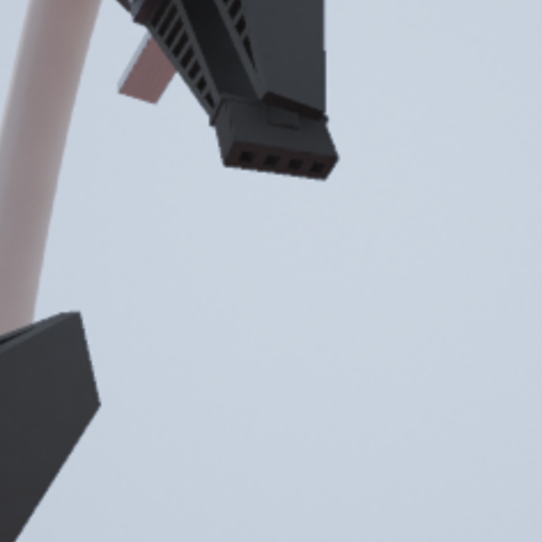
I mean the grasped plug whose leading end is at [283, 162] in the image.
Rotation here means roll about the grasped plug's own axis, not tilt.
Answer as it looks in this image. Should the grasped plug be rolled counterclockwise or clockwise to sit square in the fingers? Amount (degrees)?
9.7° clockwise
